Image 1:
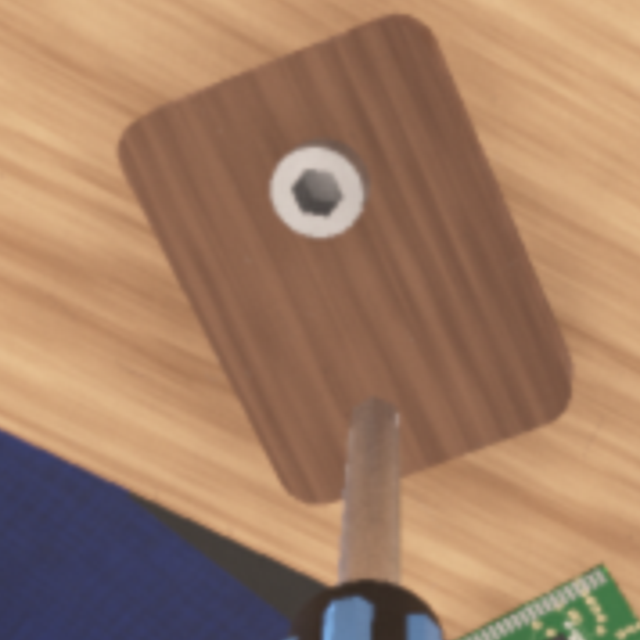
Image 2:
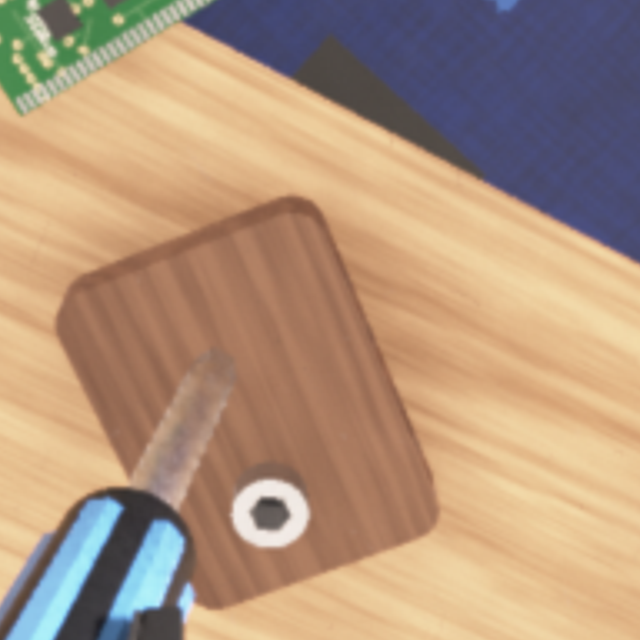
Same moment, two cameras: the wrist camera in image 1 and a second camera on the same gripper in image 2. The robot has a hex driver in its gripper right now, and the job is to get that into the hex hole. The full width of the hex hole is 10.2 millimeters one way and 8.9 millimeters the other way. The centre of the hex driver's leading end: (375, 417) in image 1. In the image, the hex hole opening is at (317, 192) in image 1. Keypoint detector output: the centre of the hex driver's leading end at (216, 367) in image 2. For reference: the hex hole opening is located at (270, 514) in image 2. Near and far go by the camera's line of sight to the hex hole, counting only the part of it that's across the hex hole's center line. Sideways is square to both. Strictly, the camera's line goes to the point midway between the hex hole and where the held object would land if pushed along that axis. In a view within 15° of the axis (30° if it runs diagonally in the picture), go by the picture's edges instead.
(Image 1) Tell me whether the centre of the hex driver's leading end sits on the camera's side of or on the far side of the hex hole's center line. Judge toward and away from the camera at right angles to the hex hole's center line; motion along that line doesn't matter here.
Far side
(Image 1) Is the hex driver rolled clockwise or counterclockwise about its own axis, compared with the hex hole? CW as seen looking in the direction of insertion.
Clockwise
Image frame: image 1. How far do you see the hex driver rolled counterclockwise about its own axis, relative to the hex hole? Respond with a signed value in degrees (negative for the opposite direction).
-20
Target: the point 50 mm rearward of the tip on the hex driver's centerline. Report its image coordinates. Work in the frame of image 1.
(370, 539)
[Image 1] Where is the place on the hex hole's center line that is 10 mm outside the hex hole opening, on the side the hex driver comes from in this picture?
(307, 205)
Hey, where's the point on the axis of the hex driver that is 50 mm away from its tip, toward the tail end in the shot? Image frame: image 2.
(168, 464)
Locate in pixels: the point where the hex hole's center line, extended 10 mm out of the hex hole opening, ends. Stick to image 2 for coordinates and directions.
(269, 536)
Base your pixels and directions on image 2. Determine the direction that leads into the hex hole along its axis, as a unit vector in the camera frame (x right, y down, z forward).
[-0.01, -0.33, 0.94]
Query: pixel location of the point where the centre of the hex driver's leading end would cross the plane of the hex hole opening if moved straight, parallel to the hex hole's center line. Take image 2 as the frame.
(218, 347)
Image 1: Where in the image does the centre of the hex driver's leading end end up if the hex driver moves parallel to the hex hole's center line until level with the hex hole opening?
(383, 397)
